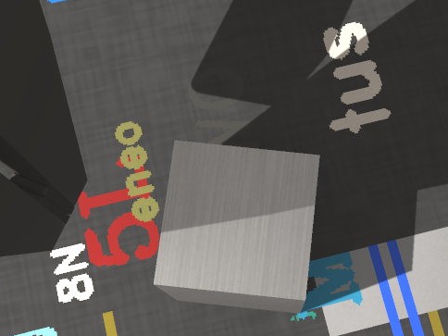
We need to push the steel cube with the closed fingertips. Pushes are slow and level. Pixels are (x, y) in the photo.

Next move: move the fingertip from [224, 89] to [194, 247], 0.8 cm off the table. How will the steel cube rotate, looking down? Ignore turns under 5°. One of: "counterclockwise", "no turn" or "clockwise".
counterclockwise
